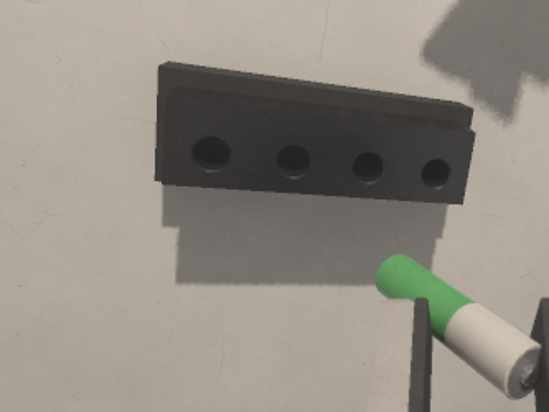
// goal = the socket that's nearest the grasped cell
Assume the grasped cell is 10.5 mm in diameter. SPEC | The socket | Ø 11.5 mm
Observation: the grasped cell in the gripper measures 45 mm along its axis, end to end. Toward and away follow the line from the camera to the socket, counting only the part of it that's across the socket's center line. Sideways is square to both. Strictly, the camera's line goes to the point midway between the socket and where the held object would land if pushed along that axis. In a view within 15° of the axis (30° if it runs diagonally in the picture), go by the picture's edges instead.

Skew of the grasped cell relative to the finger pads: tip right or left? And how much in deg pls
38.6° left
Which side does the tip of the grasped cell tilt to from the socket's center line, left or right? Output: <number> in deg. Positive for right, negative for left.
-18.0
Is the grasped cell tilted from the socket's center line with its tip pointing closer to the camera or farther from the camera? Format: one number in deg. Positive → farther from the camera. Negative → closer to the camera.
-9.1
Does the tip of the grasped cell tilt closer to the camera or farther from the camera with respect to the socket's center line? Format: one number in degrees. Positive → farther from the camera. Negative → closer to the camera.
-9.1
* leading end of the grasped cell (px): (394, 274)
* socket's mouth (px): (368, 168)
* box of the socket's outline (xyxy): [353, 153, 383, 182]
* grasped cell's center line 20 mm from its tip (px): (445, 312)
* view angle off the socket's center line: 17.9°
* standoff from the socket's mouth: 83.7 mm
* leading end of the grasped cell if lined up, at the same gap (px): (423, 262)
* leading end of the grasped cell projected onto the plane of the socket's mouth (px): (349, 175)
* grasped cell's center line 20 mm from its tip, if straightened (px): (413, 319)
